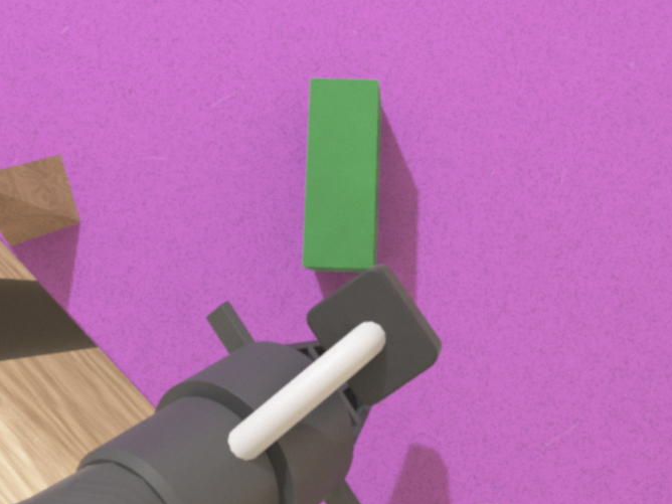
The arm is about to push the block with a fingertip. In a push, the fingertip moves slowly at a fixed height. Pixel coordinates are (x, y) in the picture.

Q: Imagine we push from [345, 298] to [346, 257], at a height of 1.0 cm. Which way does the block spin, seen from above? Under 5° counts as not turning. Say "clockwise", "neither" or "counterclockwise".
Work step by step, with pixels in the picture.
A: In the picture, it goes mostly up.
The center of mass is at [344, 179]. Projected to the push's height, it's at [347, 184].
The push's line passes through the center of mass.
Pushing up, through the center of mass, slides it with almost no turn.
Answer: neither
